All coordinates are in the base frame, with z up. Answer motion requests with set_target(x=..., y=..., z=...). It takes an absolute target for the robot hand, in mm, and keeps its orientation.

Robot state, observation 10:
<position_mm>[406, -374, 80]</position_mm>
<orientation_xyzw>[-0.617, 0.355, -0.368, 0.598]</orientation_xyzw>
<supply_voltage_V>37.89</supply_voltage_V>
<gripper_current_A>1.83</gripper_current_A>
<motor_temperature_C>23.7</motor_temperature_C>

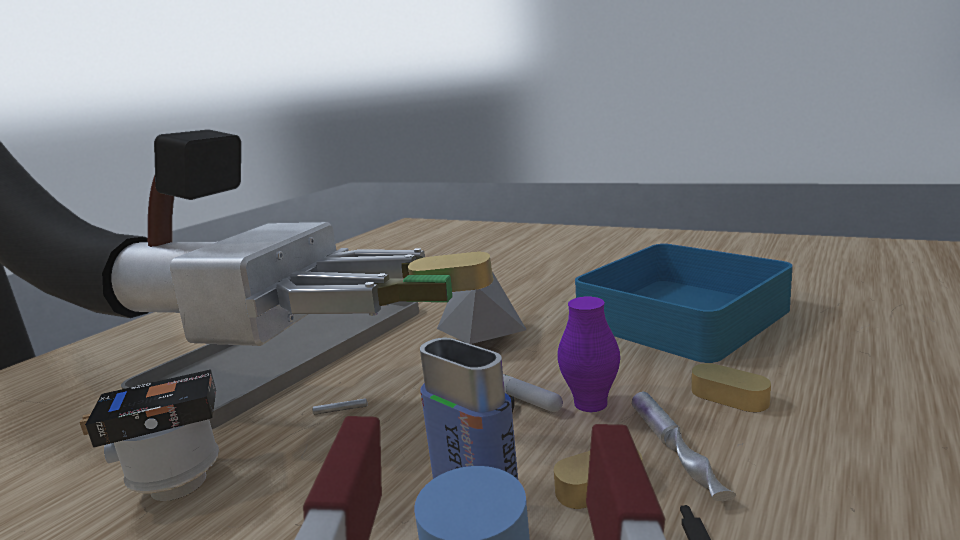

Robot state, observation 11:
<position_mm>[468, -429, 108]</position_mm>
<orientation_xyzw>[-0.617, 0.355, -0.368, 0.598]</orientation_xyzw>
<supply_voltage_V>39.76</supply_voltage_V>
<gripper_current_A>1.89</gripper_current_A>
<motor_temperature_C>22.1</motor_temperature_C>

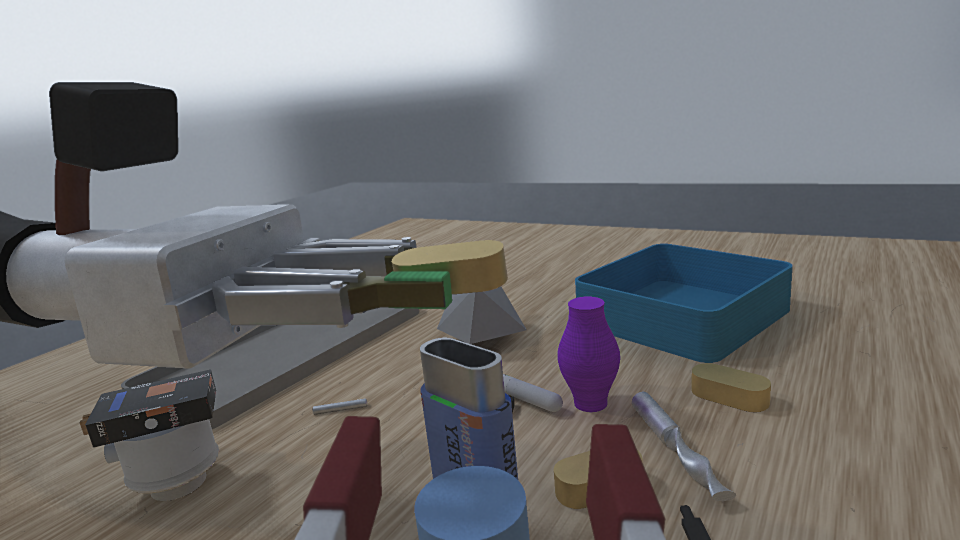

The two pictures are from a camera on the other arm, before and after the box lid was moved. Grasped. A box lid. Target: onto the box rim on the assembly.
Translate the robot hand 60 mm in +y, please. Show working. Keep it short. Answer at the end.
Now at [468, -429, 108]
Move by [0, 60, 0]
x: 468 + 0 = 468
y: -429 + 60 = -369
z: 108 + 0 = 108
Answer: set_target(x=468, y=-369, z=108)
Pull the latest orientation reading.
[-0.617, 0.355, -0.368, 0.598]
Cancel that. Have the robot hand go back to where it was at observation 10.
set_target(x=406, y=-374, z=80)
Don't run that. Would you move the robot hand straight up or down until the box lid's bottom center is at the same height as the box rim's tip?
set_target(x=468, y=-429, z=78)
